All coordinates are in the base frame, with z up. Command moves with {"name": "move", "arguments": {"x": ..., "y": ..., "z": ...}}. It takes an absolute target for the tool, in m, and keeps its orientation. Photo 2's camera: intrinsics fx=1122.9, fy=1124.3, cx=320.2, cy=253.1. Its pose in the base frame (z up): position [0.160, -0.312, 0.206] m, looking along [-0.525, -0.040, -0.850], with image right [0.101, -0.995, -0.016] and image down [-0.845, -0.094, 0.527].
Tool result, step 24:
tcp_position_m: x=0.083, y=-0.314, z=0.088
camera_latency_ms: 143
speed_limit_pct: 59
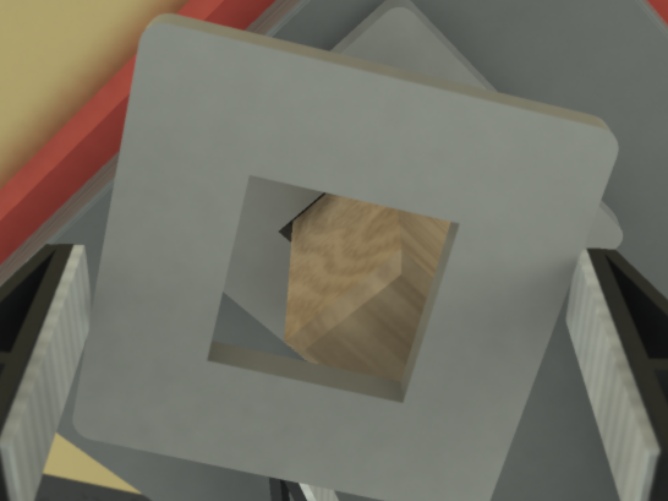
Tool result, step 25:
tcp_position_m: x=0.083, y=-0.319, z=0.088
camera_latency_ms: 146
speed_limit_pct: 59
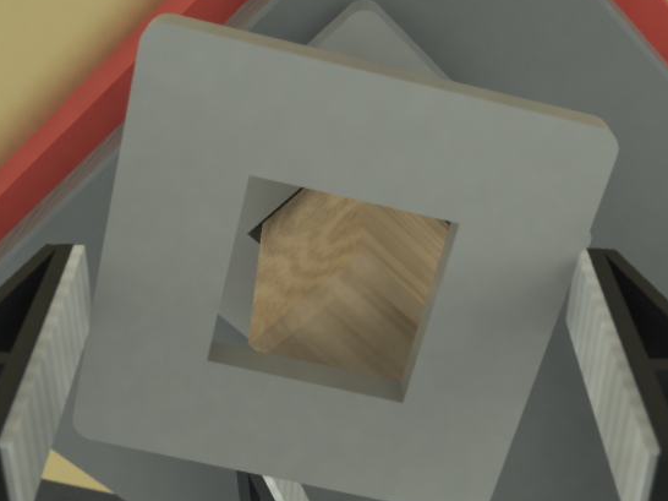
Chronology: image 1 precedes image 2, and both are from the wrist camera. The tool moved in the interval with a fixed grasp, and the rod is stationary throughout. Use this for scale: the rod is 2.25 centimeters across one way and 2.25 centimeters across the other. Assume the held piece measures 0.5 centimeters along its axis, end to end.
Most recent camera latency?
146 ms
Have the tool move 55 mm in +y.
{"name": "move", "arguments": {"x": 0.083, "y": -0.264, "z": 0.088}}
